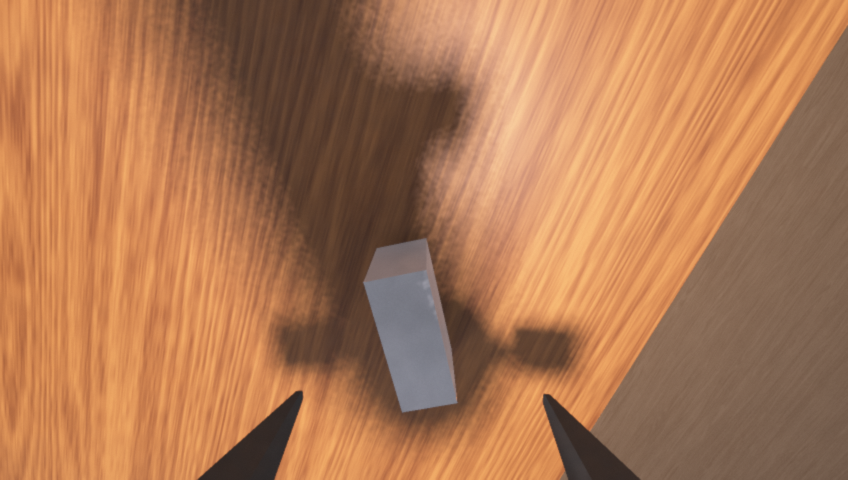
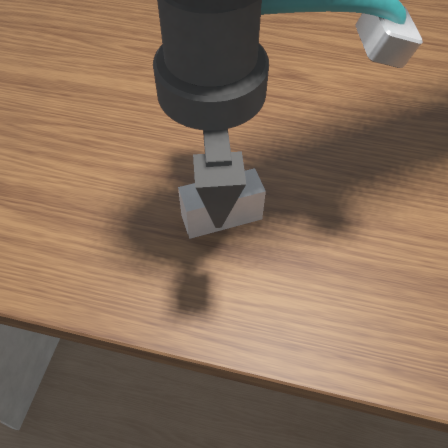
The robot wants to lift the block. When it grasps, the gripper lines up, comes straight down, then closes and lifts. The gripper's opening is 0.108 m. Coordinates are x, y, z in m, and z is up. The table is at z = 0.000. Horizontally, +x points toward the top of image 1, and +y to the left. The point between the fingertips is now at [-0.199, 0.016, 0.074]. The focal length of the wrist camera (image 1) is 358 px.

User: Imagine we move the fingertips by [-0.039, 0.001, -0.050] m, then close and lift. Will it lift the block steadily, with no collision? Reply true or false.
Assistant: false
